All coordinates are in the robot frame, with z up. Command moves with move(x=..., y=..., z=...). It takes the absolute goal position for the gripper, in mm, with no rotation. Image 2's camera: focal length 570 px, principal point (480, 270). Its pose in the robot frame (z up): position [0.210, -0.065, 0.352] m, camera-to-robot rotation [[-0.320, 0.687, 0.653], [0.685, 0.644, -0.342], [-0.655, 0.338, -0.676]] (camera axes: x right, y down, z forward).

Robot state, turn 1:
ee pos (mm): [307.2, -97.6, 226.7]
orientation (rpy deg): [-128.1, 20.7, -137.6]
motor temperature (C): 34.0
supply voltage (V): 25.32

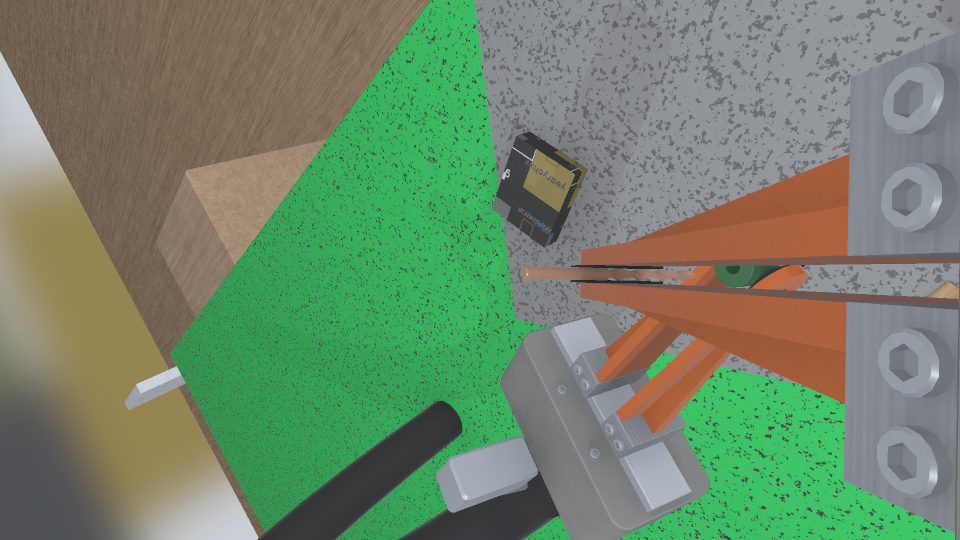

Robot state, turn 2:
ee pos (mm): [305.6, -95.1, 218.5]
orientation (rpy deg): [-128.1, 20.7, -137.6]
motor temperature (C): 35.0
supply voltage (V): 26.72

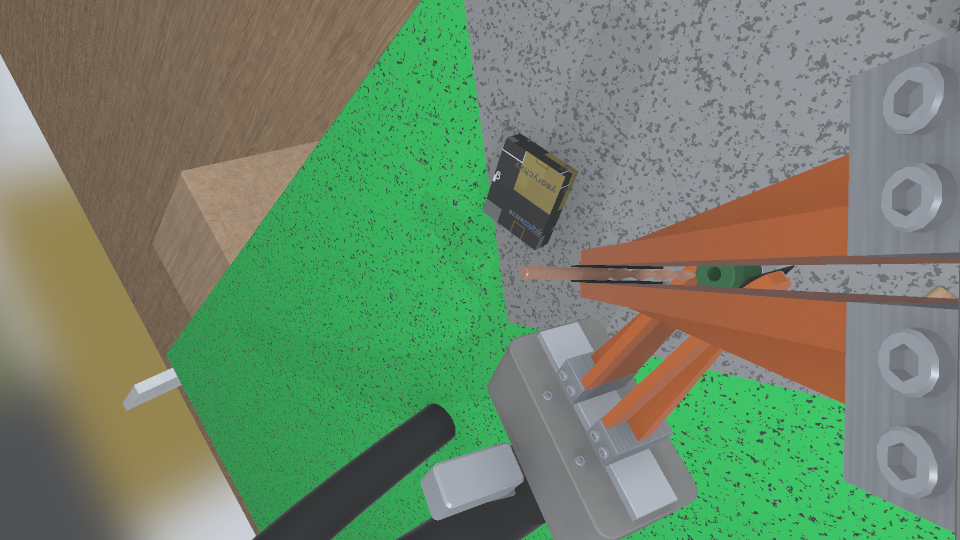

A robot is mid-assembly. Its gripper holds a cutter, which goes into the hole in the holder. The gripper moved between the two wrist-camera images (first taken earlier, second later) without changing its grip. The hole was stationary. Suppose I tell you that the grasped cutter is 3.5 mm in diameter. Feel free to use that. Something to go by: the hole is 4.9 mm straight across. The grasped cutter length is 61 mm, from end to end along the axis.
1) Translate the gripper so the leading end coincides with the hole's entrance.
move(x=306.6, y=-91.1, z=207.3)

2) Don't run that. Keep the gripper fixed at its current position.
move(x=305.6, y=-95.1, z=218.5)
